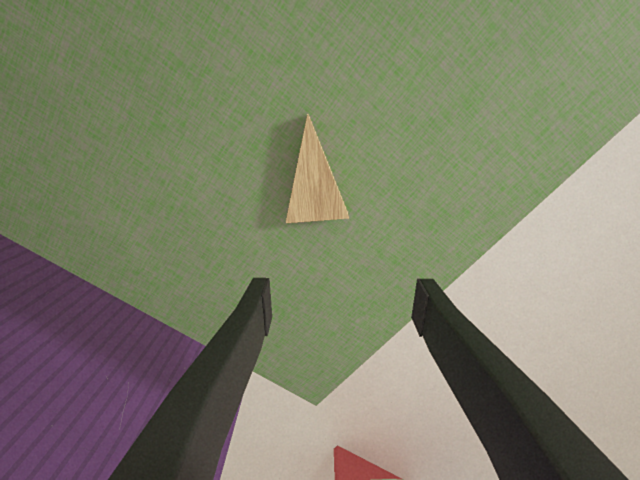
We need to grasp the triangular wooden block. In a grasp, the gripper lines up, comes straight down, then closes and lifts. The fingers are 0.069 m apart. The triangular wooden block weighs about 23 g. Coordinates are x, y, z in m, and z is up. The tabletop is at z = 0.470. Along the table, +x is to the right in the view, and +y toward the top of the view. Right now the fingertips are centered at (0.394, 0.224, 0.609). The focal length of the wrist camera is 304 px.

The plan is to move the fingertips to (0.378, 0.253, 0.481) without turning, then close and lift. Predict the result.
It's held firmly, and lifts cleanly.

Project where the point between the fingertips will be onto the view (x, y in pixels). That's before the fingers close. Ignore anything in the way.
(314, 181)

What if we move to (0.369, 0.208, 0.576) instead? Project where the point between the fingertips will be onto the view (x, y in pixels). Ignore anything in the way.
(297, 289)

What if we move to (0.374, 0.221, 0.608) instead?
(302, 302)

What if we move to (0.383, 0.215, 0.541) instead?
(320, 254)

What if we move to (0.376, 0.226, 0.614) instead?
(305, 300)
